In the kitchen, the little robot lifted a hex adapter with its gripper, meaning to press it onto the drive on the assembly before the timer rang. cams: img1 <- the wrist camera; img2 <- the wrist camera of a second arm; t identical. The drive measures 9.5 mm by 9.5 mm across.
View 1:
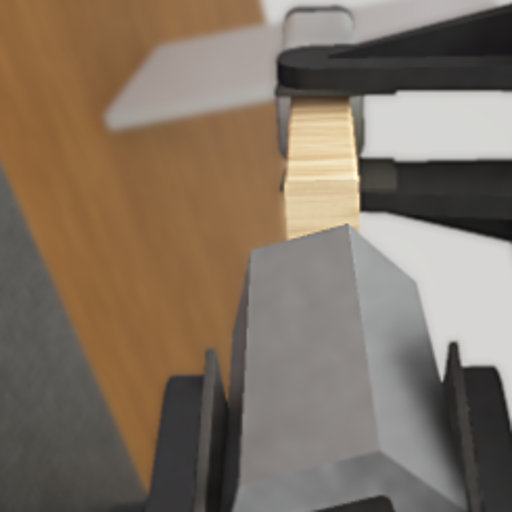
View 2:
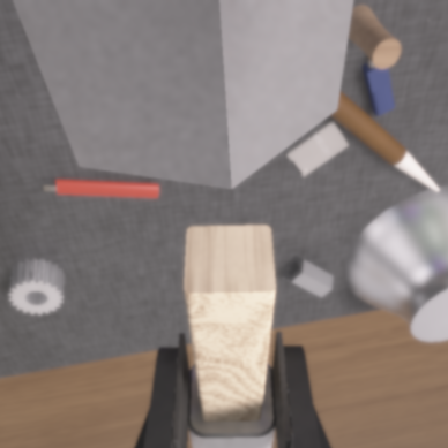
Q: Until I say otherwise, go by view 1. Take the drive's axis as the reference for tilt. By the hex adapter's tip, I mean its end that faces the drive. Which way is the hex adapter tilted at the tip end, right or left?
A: Left
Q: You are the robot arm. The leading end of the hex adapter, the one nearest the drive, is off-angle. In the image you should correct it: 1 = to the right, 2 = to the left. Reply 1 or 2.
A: 1
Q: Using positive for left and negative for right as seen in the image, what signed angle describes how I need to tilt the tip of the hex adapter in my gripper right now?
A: -2°
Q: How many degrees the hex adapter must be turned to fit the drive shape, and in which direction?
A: 14° clockwise
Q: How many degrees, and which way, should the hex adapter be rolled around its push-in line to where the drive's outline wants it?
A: 14° clockwise.
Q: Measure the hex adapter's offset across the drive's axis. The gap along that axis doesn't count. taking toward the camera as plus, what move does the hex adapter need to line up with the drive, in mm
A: +2 mm
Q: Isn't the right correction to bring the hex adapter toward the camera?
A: Yes
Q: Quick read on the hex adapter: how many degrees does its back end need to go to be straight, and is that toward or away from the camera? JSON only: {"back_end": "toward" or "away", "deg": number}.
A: {"back_end": "toward", "deg": 2}
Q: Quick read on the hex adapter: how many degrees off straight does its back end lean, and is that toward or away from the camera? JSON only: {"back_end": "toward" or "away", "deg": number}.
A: {"back_end": "away", "deg": 2}
